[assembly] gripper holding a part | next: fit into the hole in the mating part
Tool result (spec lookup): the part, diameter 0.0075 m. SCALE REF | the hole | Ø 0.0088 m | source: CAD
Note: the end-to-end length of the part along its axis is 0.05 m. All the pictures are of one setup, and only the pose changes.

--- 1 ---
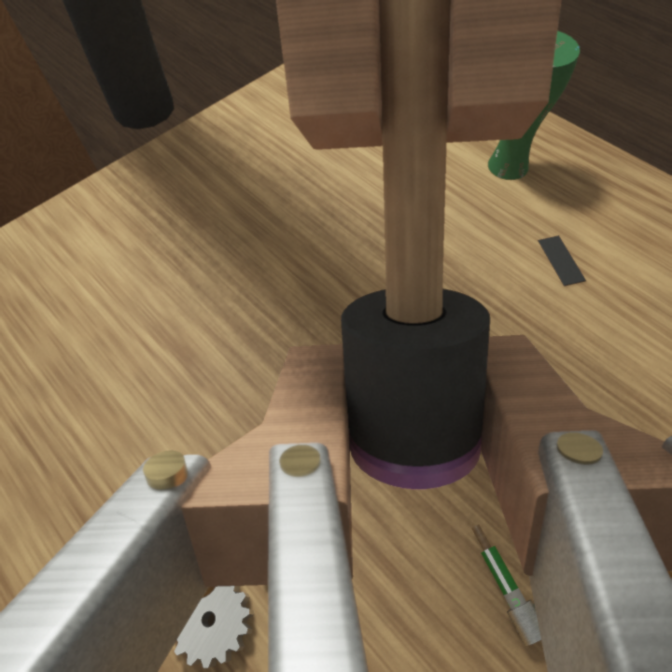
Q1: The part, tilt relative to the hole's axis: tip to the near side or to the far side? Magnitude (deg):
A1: 0.0°
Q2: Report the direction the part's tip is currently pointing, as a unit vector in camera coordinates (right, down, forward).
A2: [0.07, 0.89, 0.44]
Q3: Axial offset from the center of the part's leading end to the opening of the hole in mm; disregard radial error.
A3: 0 mm

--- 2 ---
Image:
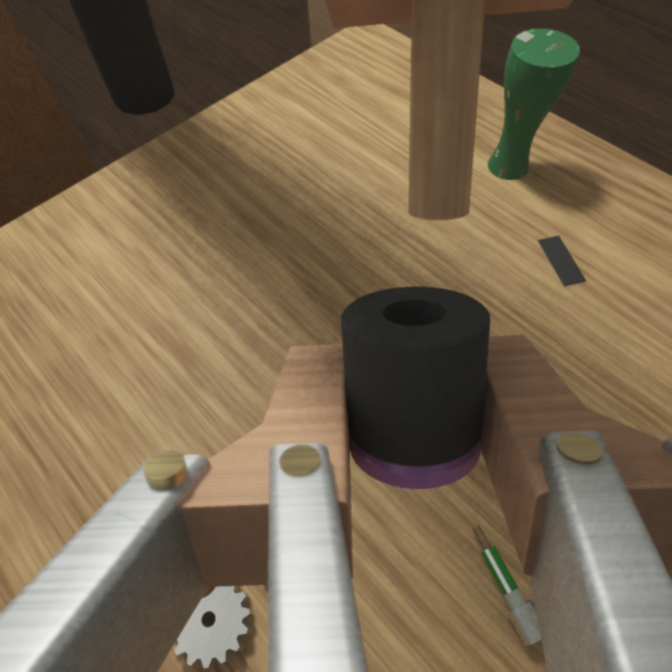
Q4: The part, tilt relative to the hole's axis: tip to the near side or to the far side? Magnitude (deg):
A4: 2.3° to the far side
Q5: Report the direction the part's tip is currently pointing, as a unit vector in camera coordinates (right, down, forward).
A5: [0.05, 0.87, 0.48]
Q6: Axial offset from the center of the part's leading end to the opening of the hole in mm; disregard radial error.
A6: 14 mm

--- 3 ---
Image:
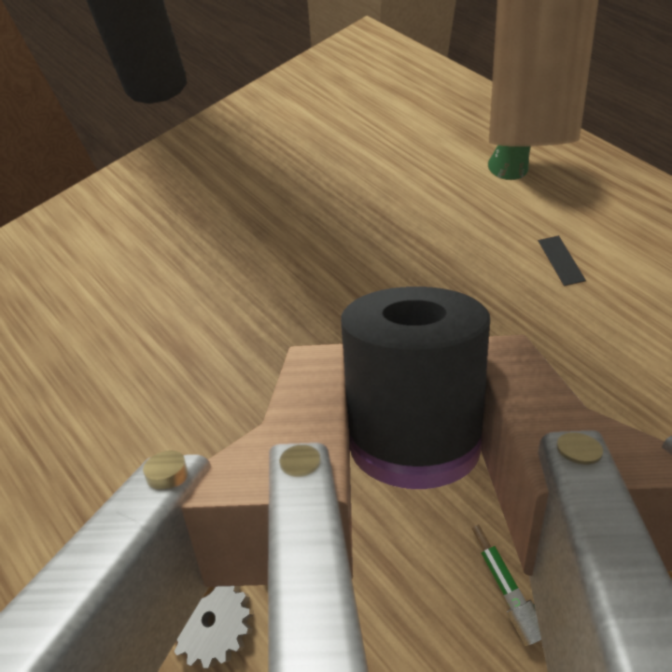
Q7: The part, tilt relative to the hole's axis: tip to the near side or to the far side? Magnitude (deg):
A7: 0.0°
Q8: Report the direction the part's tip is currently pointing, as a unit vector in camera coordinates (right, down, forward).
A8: [0.07, 0.89, 0.44]
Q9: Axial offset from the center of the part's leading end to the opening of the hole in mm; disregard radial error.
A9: 23 mm

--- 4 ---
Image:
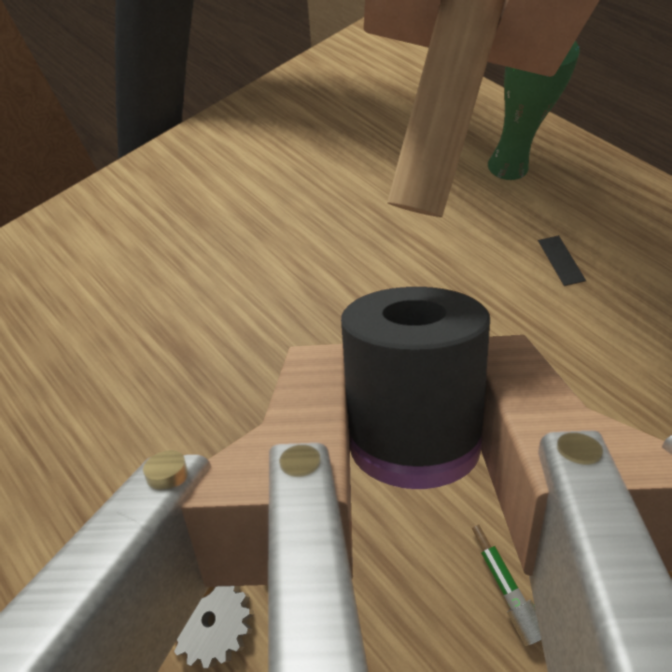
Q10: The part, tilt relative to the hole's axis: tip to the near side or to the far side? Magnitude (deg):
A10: 17.8° to the near side
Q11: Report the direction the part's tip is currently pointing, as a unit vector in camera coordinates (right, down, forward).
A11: [-0.25, 0.95, 0.19]
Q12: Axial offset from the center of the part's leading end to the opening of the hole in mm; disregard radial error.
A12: 13 mm

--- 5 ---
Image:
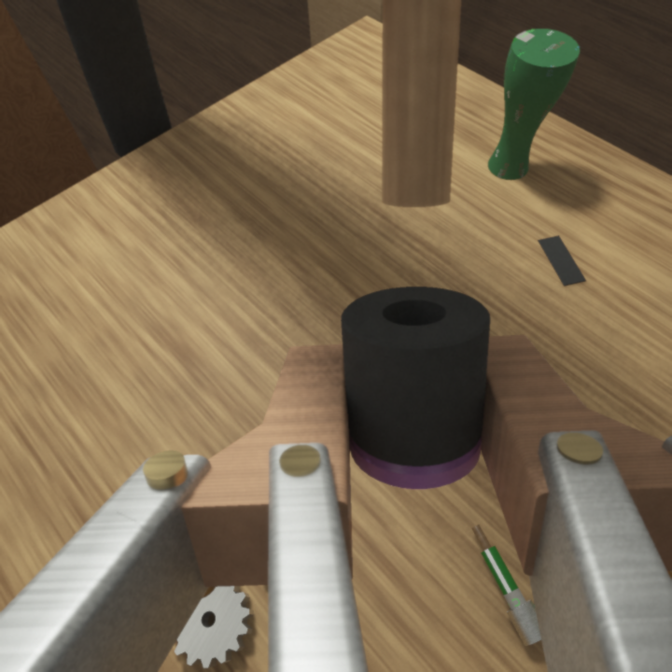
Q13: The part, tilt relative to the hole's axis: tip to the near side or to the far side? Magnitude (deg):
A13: 2.1° to the near side
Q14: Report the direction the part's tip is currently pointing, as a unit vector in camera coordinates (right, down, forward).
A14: [0.04, 0.91, 0.41]
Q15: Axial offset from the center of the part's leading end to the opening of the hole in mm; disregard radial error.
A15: 17 mm
